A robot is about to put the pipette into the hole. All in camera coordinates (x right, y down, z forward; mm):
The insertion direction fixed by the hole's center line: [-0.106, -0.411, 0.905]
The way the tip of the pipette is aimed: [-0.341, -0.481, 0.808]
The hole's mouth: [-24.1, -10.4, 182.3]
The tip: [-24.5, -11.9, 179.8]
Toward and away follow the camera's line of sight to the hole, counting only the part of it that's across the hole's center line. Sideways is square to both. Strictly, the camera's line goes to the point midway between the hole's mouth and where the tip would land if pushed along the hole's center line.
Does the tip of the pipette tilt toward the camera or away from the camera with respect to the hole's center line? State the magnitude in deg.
5° toward
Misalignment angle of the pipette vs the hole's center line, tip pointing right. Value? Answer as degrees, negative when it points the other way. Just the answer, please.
-14
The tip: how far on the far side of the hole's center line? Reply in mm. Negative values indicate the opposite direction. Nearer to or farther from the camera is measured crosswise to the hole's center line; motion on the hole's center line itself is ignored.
-2.4
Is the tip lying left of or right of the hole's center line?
Left
